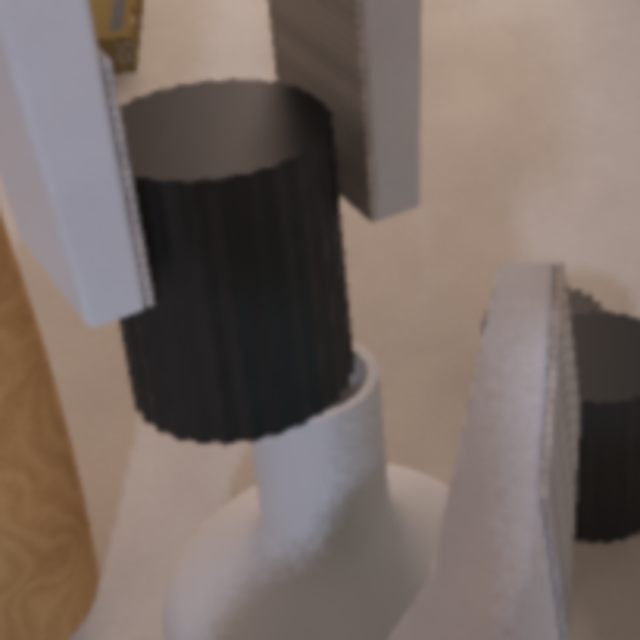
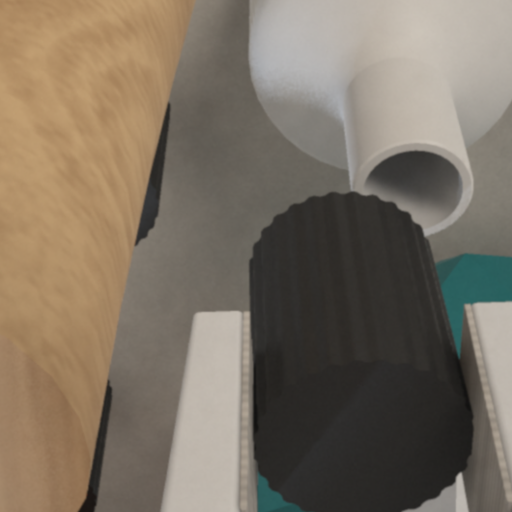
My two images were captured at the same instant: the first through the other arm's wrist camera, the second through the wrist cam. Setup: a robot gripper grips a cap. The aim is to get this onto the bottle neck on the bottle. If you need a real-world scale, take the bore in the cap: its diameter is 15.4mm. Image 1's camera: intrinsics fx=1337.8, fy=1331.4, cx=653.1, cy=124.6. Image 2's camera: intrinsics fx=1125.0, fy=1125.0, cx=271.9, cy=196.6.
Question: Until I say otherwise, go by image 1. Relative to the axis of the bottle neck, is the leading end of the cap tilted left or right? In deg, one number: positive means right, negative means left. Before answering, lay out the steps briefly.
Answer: Leading end at [245, 375]
20 mm back along its center line: [222, 200]
If it were straight, that would be at [222, 207]
The difference has a component of 0.1 px right
At about 11.4 px/mm, that's 0.1 / 11.4 = 0.0 mm
Its back end leans asin(0.0 / 20) = 0° that way
So: 0
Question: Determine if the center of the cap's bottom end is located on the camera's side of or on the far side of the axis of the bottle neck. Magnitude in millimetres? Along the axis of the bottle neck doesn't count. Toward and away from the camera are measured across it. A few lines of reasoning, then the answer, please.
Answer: Image 1: leading end at [245, 375], bottle neck at [312, 376]
Image 2: leading end at [340, 268], bottle neck at [412, 191]
Let g be the gap along the axis, d the offset away from image 1's camera, and s the offset to the right in image 1
s ≈ -6.5 mm
In image 1 it looks 1.1 mm out along the axis: 0.77 g + 0.64 d + 0.02 s = 1.1
In image 2 it looks 7.2 mm out along the axis: 0.6 g - 0.67 d + 0.43 s = 7.2
Solving: g = 8.0 mm, d = -7.7 mm
So: 7.7 mm to the camera's side
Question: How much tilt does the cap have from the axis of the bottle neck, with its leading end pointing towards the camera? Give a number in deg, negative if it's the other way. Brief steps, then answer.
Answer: Leading end at [245, 375]
20 mm back along its center line: [222, 200]
If it were straight, that would be at [222, 207]
The difference has a component of 7.2 px away from the camera
At about 5.72 px/mm, that's 7.2 / 5.72 = 1.3 mm
Its back end leans asin(1.3 / 20) = 4° that way, so its leading end points towards the camera
So: 4
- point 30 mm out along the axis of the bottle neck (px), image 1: [286, 138]
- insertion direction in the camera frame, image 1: [-0.04, 0.87, 0.49]
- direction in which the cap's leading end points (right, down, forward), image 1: [-0.02, 0.90, 0.44]
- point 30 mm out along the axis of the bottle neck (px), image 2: [446, 375]
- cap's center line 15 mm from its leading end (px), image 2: [352, 355]
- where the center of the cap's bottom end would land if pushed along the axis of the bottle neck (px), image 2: [336, 226]
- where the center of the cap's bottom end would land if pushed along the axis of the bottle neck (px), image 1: [254, 435]
